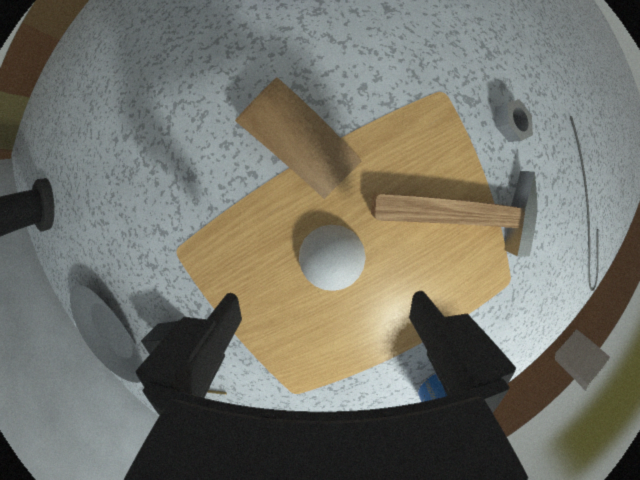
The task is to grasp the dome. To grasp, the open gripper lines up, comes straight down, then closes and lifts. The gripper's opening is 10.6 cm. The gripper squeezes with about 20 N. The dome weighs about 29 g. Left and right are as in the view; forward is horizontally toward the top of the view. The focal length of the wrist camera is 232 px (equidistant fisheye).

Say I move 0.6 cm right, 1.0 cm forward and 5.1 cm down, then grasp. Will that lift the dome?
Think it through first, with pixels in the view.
Open fingertips: [266, 264] and [397, 262]
Their height above the table: 1.8 cm
Way in: clear.
The fingers overlap it by 1.0 cm from their tips.
They meet a corner or a slope.
That's too steep for friction to hold.
Answer: No

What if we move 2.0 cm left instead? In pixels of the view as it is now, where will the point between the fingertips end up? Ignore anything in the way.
[292, 308]

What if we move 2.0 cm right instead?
[359, 309]

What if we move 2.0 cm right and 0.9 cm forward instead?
[359, 296]
